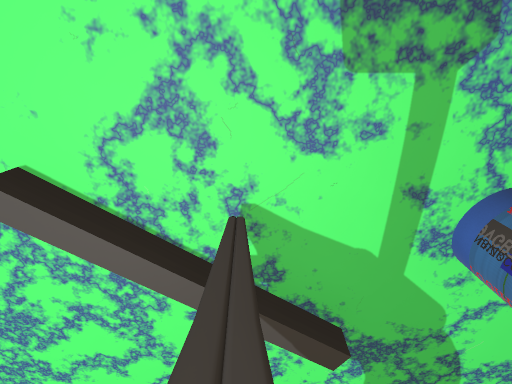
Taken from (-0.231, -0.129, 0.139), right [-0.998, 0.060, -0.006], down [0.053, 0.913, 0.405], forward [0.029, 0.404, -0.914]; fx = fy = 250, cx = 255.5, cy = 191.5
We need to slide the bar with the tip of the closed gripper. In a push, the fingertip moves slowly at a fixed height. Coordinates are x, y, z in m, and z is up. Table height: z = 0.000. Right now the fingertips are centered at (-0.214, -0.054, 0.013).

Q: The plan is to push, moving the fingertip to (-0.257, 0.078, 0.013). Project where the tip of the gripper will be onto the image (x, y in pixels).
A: (305, 363)

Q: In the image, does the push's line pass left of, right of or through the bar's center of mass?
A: Right of it

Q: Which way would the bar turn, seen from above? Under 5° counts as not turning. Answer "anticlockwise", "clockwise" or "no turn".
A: clockwise

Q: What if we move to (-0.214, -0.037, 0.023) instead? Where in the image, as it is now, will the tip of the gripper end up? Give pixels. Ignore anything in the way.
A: (238, 256)

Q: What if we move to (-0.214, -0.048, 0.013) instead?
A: (238, 231)

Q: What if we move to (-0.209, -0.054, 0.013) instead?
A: (228, 222)
